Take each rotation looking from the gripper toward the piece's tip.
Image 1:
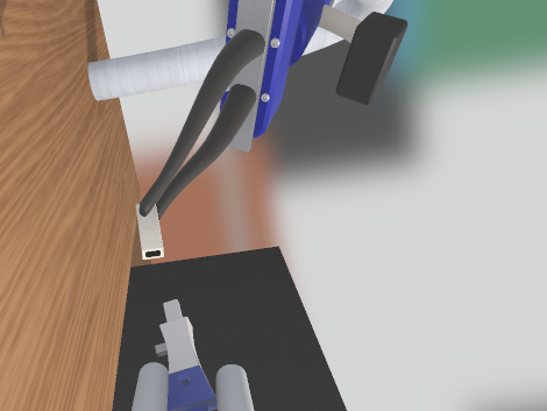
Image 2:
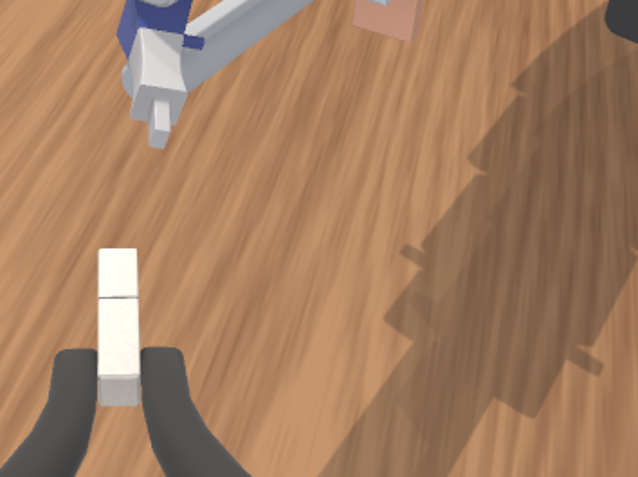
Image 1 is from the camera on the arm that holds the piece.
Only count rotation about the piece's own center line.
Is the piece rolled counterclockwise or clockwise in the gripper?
Counterclockwise
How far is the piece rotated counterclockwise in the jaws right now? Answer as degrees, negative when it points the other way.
13
